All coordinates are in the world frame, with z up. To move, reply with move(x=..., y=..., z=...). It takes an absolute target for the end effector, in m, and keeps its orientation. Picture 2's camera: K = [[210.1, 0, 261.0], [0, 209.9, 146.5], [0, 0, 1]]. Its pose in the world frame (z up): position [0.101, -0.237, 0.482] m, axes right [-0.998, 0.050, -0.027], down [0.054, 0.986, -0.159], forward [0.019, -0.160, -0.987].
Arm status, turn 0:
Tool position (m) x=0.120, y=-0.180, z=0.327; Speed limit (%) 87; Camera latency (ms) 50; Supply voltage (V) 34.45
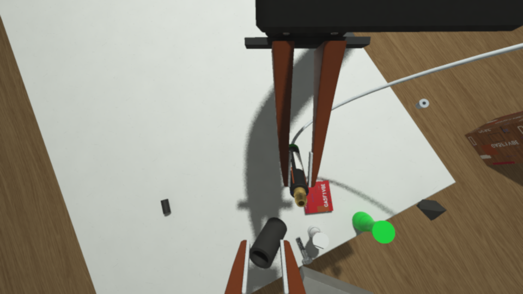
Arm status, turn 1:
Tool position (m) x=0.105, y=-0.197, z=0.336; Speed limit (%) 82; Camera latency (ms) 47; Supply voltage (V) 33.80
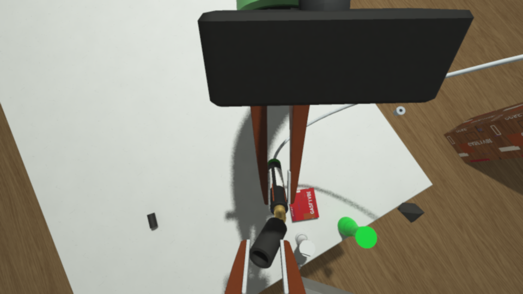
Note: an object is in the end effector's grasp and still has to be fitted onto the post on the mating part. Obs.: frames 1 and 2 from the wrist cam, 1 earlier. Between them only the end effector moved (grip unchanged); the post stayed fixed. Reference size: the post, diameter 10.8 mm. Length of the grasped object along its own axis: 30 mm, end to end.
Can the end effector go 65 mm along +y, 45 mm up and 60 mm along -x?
move(x=0.045, y=-0.132, z=0.381)
